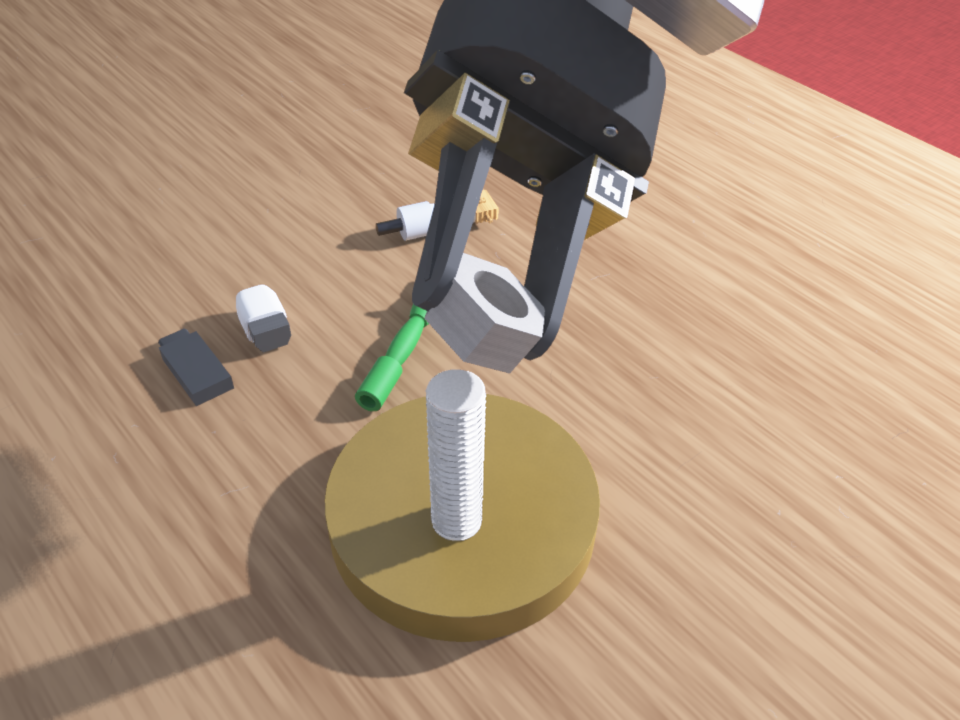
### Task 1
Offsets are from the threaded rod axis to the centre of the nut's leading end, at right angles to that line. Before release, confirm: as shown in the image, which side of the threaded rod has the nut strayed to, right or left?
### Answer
Right
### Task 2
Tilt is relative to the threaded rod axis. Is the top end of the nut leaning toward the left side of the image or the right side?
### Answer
Right side
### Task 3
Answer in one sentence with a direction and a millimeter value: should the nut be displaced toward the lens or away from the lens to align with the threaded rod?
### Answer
It should be displaced 5 mm toward the lens.
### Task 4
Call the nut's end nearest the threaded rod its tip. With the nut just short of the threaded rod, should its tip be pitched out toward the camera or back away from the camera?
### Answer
Back away from the camera
